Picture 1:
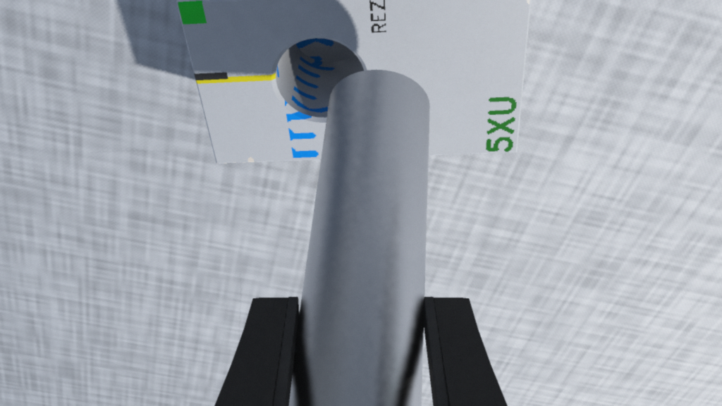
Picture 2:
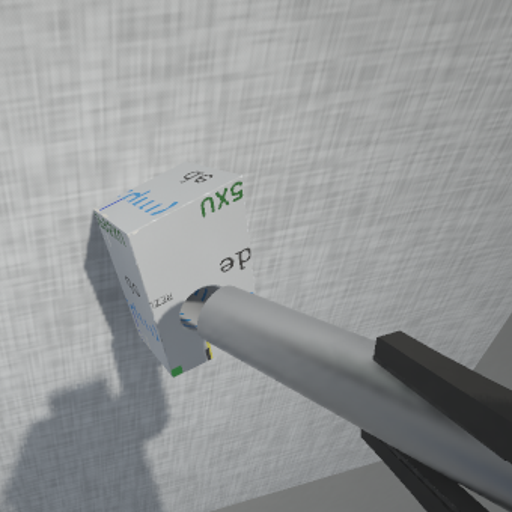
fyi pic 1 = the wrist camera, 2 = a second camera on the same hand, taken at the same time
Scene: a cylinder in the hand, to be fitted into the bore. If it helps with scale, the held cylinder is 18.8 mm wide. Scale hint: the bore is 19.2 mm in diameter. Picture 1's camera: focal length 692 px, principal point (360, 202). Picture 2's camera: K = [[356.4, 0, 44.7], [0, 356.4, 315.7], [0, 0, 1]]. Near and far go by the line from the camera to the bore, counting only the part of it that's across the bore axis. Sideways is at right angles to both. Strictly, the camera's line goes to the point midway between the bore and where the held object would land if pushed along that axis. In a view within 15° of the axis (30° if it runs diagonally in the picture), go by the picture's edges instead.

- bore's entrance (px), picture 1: (320, 81)
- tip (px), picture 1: (379, 106)
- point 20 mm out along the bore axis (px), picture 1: (312, 134)
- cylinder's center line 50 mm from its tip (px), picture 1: (357, 360)
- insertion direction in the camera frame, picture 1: [0.03, -0.64, 0.77]
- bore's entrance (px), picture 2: (204, 309)
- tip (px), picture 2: (218, 313)
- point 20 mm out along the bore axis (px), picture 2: (240, 339)
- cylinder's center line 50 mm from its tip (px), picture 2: (426, 412)
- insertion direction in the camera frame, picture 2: [-0.21, -0.50, 0.84]
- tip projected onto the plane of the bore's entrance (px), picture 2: (186, 288)
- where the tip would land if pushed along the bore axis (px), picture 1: (380, 59)

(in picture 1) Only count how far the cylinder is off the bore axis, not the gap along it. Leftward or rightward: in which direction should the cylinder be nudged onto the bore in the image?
Leftward

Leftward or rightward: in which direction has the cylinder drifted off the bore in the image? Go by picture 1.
Rightward

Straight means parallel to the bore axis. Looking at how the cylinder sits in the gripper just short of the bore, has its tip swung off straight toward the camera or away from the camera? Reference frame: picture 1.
Its tip has swung 16° toward the camera.

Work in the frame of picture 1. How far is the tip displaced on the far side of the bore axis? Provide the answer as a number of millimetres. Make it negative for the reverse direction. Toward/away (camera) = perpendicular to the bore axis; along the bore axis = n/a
-6.6

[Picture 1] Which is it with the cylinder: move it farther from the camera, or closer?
Move it farther from the camera, 6.6 mm.

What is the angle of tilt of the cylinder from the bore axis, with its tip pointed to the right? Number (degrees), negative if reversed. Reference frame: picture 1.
1

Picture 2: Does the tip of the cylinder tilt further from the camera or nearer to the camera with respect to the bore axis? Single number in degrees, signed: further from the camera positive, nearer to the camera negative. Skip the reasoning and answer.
-11

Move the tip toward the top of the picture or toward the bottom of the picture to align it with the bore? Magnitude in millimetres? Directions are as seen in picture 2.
down, 2.0 mm

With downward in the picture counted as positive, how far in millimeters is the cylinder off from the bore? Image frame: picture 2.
-2.0 mm

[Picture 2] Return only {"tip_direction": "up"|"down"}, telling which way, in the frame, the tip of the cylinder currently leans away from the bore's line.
{"tip_direction": "down"}

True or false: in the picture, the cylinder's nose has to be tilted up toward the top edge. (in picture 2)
True
